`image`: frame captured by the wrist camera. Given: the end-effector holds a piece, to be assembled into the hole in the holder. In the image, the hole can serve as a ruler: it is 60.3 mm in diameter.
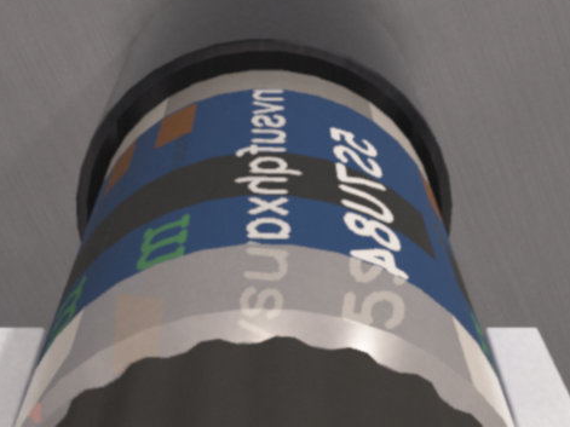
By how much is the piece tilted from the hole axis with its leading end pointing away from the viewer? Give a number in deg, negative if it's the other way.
0
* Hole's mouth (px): (264, 217)
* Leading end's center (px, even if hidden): (265, 220)
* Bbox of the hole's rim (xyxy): [87, 50, 441, 367]
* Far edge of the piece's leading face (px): (264, 351)
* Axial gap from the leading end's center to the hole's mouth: 1.0 mm
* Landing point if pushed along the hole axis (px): (265, 217)
